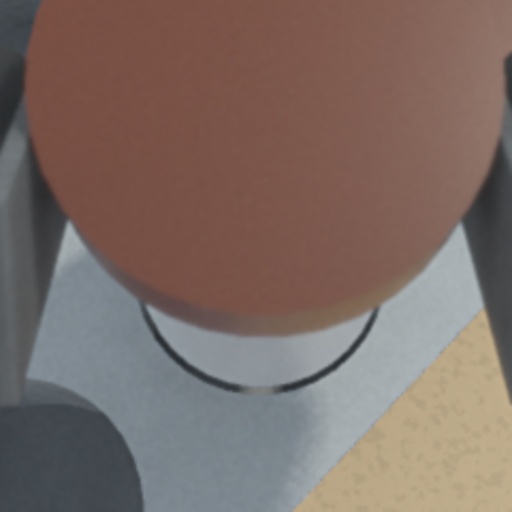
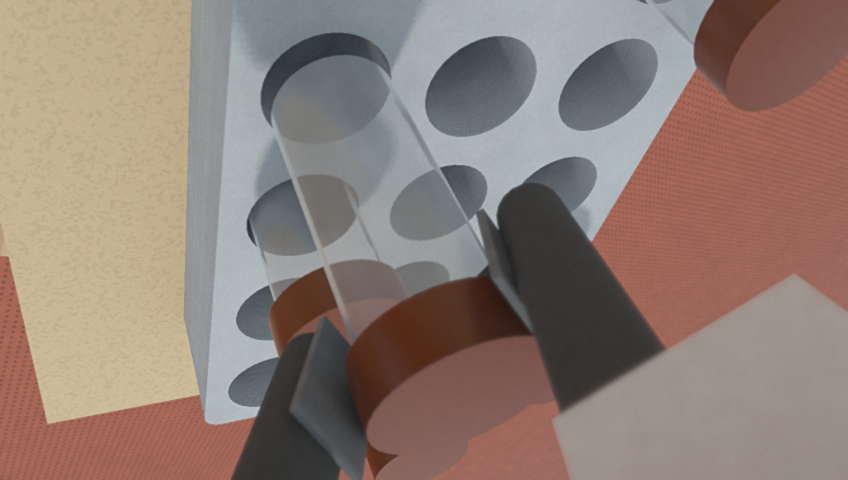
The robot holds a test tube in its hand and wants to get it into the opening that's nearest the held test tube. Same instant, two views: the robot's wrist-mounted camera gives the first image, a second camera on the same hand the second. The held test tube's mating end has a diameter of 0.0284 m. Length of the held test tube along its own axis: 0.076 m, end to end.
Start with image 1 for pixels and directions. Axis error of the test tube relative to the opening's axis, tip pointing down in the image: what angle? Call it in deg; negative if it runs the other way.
0
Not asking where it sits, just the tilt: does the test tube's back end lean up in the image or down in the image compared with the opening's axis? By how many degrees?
0°
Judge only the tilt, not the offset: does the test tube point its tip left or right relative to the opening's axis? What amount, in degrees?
0°
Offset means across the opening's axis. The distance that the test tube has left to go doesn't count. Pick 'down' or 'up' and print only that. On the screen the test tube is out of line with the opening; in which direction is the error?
down
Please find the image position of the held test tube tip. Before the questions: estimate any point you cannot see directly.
[260, 264]
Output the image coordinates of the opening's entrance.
[260, 264]
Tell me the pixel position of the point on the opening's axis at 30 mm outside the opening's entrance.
[259, 213]
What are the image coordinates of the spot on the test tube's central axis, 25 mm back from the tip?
[261, 221]
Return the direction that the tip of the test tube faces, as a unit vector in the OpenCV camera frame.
[-0.01, 0.34, 0.94]
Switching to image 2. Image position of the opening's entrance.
[327, 91]
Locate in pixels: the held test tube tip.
[333, 106]
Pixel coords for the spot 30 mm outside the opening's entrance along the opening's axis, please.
[369, 179]
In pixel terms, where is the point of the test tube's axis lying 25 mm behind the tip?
[367, 182]
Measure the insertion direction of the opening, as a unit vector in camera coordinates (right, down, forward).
[-0.36, -0.72, 0.59]
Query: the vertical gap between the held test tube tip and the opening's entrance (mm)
6.6
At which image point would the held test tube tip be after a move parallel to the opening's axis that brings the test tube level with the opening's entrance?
[324, 89]
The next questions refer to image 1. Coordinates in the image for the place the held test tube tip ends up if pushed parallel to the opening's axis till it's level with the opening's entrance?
[260, 273]
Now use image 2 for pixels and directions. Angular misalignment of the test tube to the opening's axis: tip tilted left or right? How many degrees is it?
0°
